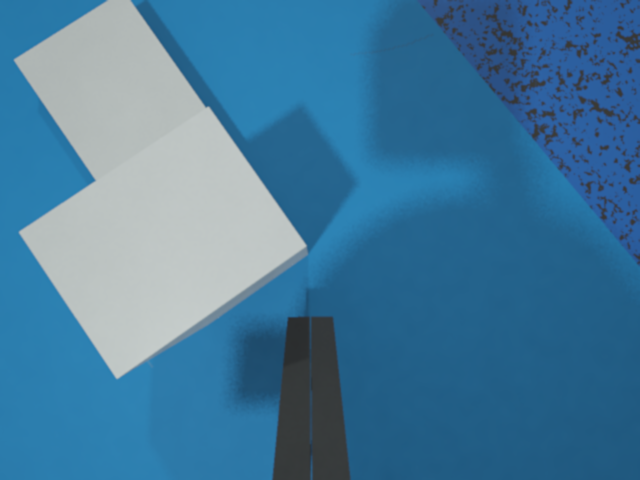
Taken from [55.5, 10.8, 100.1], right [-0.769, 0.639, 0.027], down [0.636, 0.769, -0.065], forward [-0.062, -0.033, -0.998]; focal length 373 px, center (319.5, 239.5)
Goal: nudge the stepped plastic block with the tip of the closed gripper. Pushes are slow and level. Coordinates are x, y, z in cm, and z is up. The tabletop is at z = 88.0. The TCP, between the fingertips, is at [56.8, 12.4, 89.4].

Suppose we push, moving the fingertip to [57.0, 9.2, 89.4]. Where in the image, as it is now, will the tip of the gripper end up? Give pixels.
[235, 253]

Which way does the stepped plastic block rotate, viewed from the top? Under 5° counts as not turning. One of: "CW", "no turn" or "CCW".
no turn
